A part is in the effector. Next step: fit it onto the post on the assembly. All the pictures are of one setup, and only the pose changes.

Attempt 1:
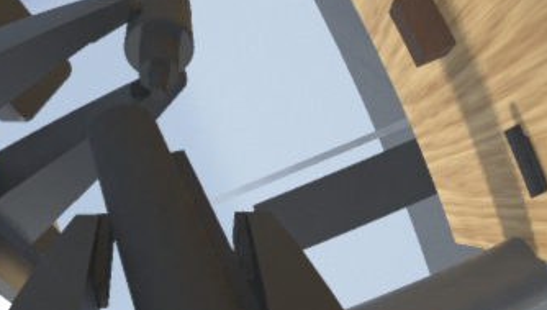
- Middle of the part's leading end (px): (122, 133)
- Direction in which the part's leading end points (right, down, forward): [-0.26, -0.65, 0.72]

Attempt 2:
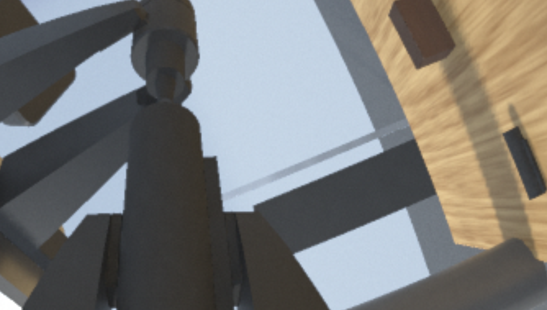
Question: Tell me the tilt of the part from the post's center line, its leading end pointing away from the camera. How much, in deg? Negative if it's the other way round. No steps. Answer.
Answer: 0
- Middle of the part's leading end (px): (165, 131)
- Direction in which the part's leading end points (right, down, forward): [0.00, -0.67, 0.74]

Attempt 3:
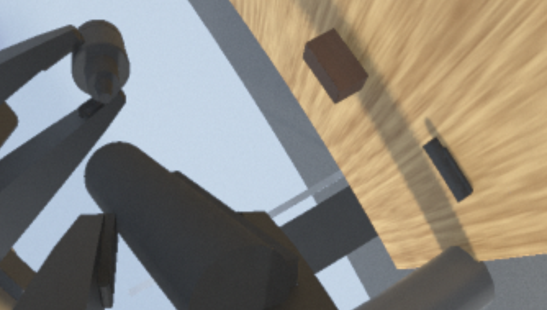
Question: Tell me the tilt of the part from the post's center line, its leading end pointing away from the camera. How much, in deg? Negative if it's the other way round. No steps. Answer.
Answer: 12
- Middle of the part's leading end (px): (116, 174)
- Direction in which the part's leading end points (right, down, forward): [-0.36, -0.31, 0.88]

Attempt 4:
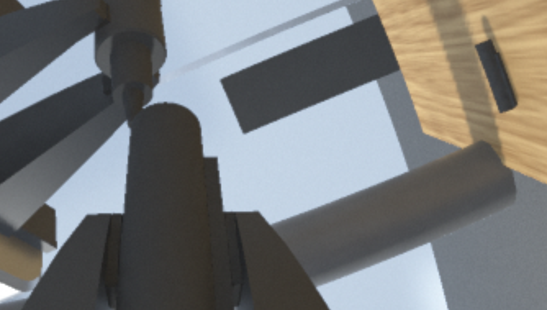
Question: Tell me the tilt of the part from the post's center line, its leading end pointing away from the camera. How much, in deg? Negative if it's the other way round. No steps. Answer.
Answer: 15
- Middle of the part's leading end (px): (165, 131)
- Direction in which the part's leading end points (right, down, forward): [0.01, -0.67, 0.74]

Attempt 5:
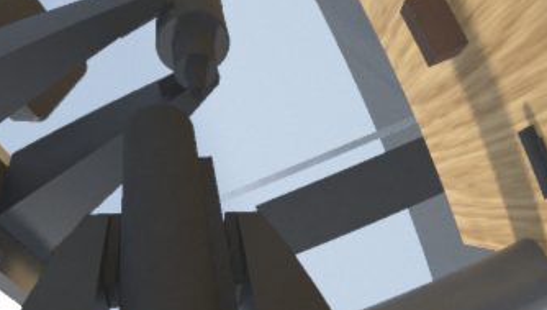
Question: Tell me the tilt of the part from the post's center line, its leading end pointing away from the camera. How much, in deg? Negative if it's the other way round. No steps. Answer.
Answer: 1
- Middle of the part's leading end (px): (159, 133)
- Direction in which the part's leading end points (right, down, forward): [-0.03, -0.65, 0.76]

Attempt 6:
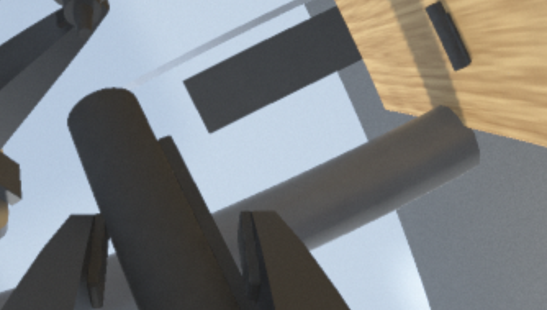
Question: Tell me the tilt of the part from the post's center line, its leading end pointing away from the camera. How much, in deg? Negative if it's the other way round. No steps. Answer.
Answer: -3
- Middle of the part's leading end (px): (102, 113)
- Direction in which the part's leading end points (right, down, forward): [-0.37, -0.79, 0.48]

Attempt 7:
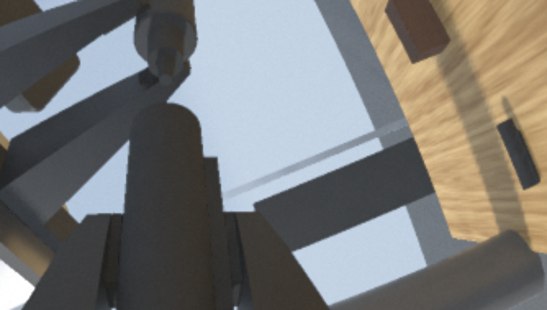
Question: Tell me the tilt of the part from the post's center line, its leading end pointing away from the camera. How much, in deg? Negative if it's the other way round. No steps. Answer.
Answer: 0
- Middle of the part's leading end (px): (165, 131)
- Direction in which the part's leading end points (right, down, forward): [0.01, -0.67, 0.74]

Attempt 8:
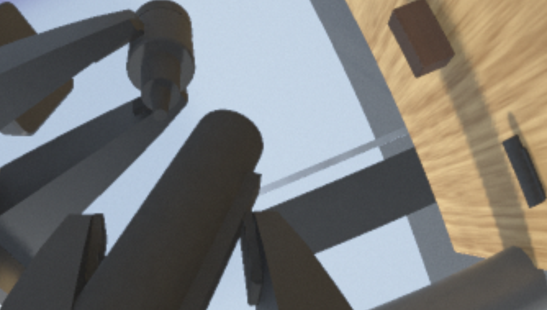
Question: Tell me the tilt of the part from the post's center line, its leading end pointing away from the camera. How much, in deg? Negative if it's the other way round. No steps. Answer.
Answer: 3
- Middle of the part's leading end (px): (229, 139)
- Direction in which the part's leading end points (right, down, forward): [0.40, -0.59, 0.70]
